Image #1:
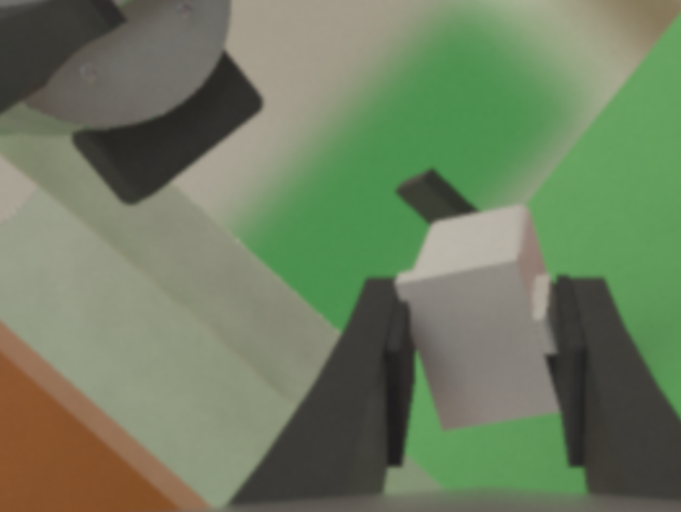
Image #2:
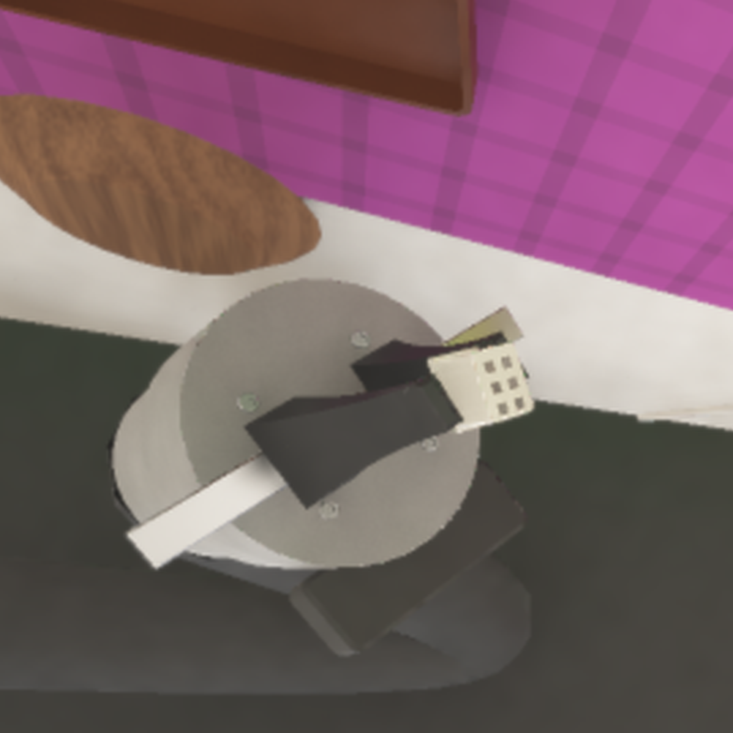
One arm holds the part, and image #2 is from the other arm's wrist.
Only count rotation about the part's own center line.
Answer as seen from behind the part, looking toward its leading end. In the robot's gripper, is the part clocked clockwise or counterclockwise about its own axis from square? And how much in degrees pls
counterclockwise, 15°
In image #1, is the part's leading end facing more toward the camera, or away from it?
away
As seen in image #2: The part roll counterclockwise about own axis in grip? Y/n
no
